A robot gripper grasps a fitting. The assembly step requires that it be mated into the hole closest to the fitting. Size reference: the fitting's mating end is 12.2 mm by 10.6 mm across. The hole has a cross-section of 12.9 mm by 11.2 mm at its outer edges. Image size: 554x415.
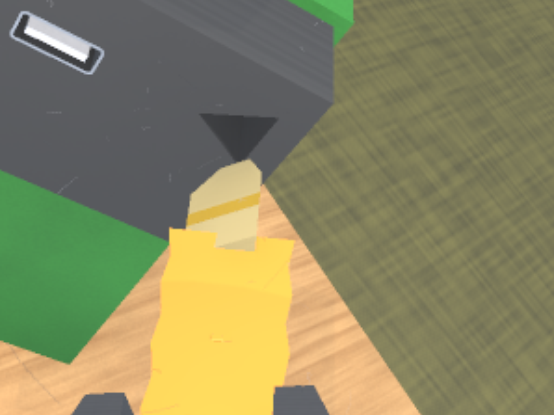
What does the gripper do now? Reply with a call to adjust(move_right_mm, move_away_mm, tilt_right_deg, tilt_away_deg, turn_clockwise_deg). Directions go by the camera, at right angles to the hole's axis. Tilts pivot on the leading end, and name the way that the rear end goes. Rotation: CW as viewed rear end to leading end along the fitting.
adjust(-0.6, -2.3, 1, 3, 27)
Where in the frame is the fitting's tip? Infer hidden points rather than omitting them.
(239, 170)
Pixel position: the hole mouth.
(238, 133)
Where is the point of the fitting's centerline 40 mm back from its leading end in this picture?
(219, 367)
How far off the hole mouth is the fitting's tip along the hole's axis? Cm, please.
0.61 cm
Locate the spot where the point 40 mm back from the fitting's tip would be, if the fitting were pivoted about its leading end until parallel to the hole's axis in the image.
(221, 376)
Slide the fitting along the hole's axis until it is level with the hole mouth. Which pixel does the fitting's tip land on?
(241, 144)
